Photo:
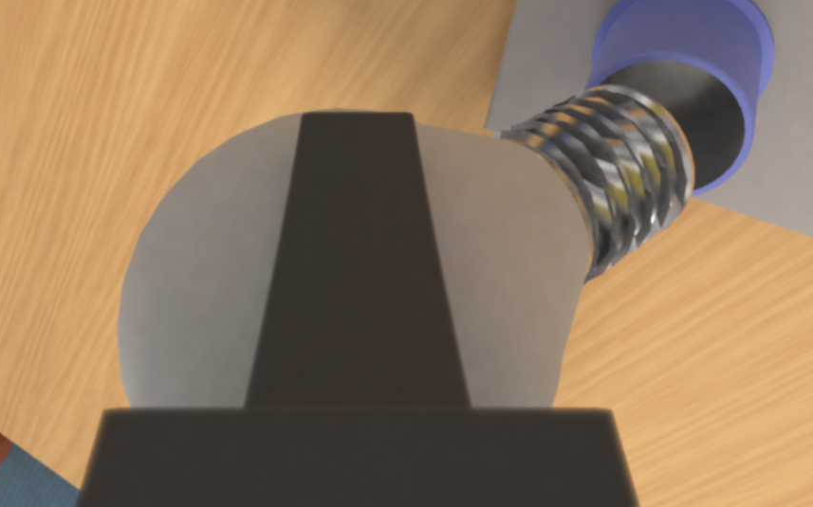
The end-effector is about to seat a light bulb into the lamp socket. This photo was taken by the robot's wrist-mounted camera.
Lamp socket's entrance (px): (660, 130)
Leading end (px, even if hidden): (625, 157)
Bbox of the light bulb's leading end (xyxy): [566, 87, 692, 225]
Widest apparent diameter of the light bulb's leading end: 148 px
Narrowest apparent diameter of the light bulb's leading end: 113 px
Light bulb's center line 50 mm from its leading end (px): (390, 297)
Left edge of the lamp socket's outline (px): (583, 113)
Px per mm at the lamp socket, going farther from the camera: 5.1
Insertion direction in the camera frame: [0.39, -0.58, 0.71]
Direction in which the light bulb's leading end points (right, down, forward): [0.77, -0.40, 0.49]
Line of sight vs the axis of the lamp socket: 31°
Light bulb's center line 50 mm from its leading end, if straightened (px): (555, 383)
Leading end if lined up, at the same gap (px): (648, 174)
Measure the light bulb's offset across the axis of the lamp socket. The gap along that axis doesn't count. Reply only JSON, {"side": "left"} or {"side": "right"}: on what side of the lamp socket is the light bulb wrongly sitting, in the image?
{"side": "left"}
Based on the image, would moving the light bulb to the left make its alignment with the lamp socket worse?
Yes
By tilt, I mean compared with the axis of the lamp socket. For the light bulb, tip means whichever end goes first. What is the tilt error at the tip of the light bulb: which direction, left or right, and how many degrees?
Right, 27°
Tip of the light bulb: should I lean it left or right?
Left.
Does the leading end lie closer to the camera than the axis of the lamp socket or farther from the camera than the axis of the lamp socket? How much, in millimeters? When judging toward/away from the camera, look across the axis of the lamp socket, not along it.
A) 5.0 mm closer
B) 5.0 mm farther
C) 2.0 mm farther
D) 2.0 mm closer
D
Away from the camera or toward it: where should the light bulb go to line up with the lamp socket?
Away from it
